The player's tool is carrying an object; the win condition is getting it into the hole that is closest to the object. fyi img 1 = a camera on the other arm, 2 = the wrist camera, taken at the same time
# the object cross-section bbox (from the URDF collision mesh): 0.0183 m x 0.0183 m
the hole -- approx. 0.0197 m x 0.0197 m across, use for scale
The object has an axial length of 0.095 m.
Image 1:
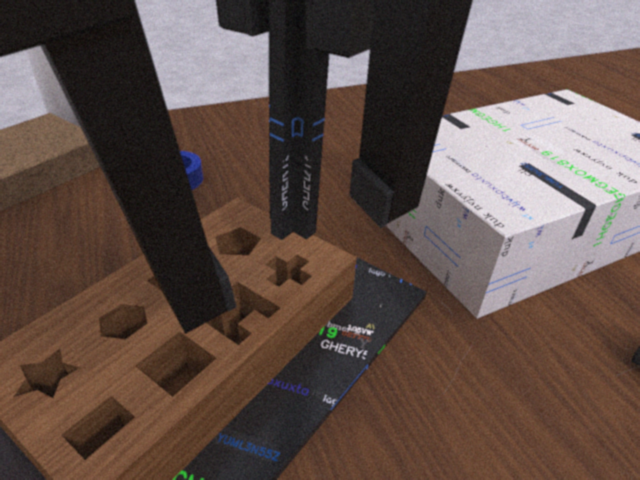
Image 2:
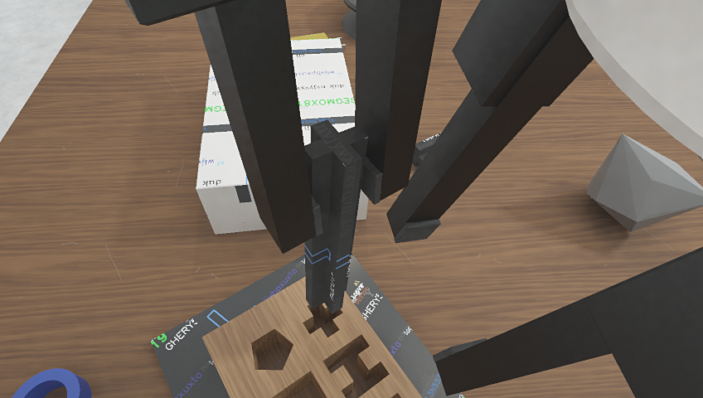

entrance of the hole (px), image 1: (288, 270)
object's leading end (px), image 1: (292, 225)
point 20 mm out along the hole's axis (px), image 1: (287, 231)
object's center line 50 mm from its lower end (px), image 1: (296, 99)
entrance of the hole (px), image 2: (322, 317)
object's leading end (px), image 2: (326, 294)
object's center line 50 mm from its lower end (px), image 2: (330, 233)
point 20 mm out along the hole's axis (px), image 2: (322, 301)
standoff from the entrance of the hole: 24 mm
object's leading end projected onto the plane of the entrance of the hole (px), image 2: (327, 315)
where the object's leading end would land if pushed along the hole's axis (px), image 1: (292, 272)
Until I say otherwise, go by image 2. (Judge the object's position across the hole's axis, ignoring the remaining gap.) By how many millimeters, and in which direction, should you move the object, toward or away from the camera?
1 mm toward the camera
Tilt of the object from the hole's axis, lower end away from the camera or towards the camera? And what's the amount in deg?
towards, 1°
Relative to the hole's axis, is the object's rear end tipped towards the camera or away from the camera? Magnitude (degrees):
away, 1°
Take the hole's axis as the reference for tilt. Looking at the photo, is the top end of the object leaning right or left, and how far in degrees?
Right, 2°
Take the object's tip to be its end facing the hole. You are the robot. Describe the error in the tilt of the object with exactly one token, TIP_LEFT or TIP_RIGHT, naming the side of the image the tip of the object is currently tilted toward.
TIP_LEFT
